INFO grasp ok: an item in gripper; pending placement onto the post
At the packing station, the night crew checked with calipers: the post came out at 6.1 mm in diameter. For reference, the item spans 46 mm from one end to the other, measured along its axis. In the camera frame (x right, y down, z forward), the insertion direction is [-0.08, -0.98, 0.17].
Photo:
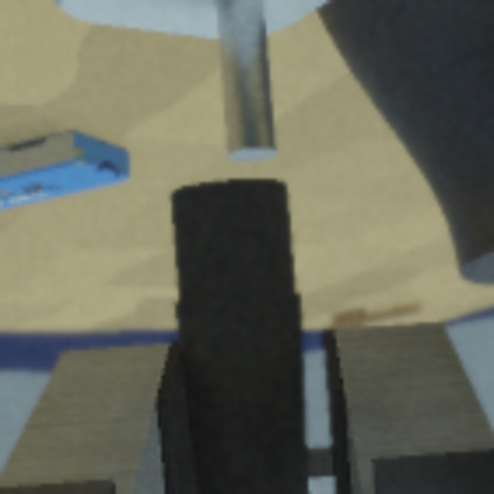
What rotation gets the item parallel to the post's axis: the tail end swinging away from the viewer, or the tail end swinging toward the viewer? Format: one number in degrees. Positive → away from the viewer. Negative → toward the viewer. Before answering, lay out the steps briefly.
If it were straight, the item would be seen about 76° from end-on
It's seen about 82° from end-on
Its tail end leans 82 - 76 = 6° away from the viewer, so its leading end points toward the viewer
=> -6
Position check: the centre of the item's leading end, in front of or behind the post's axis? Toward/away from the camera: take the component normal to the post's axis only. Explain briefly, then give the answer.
Leading end at (228, 187), post at (252, 155)
Gap along the axis ≈ 8.5 mm
Pushed straight on, it lands at (223, 113)
Its miss has a component of 43.0 px toward the viewer
Scale that way ≈ 2.38 px/mm
Offset = 43.0 / 2.38 = 18.1 mm
=> in front
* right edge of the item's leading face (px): (287, 183)
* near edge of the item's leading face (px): (227, 179)
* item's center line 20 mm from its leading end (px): (243, 368)
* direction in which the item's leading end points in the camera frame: [-0.08, -0.99, 0.07]
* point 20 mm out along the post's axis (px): (264, 314)
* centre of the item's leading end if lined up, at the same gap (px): (257, 221)
